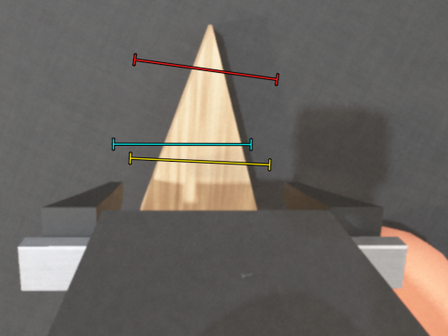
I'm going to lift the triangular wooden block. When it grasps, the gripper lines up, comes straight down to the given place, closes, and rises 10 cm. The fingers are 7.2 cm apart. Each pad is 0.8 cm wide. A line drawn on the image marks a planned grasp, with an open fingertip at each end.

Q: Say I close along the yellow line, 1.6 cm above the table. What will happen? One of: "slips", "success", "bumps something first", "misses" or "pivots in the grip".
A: success
